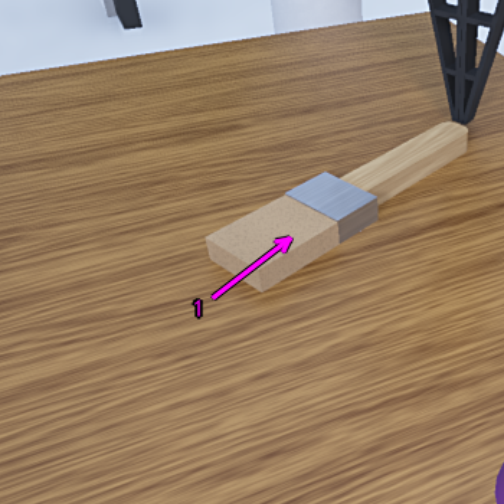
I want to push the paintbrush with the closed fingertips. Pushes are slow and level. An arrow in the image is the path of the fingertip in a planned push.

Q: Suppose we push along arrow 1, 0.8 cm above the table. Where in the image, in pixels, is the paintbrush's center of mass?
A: (348, 198)

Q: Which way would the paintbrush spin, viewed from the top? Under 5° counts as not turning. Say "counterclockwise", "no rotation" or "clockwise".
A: no rotation
